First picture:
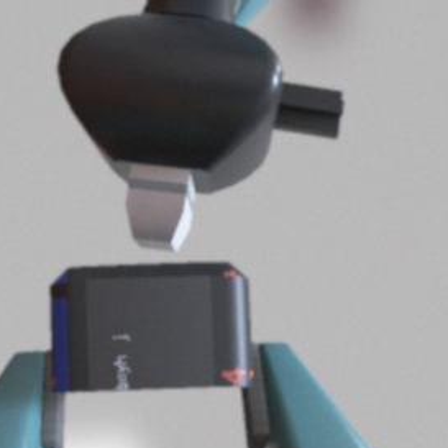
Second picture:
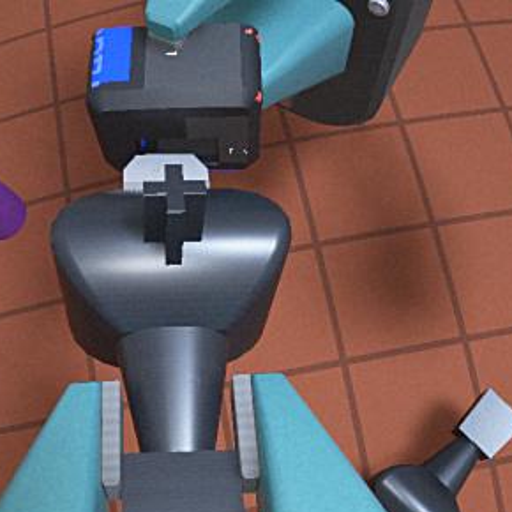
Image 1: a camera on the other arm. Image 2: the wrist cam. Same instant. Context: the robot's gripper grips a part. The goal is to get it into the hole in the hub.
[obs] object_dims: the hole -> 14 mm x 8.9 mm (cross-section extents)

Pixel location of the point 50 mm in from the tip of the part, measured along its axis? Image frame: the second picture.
[177, 453]
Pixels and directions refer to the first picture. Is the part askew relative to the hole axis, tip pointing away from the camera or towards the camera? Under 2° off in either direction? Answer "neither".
Away
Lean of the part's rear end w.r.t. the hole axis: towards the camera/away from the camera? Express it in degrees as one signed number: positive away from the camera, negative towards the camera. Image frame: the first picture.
-4
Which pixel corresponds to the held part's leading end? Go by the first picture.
[155, 245]
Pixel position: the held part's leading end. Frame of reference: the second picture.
[164, 165]
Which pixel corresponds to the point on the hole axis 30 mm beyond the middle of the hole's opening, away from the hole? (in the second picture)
[174, 312]
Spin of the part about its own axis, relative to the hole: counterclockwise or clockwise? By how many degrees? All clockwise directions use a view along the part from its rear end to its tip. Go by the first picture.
Clockwise, 6°
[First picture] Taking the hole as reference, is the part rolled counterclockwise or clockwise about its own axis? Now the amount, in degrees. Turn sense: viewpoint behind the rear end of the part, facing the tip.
Clockwise, 6°
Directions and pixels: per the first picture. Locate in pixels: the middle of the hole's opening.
[122, 280]
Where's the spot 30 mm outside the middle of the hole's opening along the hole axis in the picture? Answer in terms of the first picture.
[118, 92]
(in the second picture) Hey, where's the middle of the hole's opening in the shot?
[176, 152]
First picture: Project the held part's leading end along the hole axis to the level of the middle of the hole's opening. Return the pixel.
[156, 280]
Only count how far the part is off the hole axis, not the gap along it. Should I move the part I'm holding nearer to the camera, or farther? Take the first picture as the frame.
I should move it nearer.
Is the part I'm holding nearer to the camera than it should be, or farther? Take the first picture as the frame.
It's farther than it should be.
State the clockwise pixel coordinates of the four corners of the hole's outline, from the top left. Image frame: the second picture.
[134, 141], [216, 138], [217, 164], [140, 166]
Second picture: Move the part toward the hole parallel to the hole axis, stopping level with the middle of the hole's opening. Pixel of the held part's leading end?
[164, 138]
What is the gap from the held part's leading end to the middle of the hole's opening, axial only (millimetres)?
5 mm
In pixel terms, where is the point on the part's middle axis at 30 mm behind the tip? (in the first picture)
[182, 62]
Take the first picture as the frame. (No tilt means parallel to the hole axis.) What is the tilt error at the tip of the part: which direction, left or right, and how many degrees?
Left, 10°
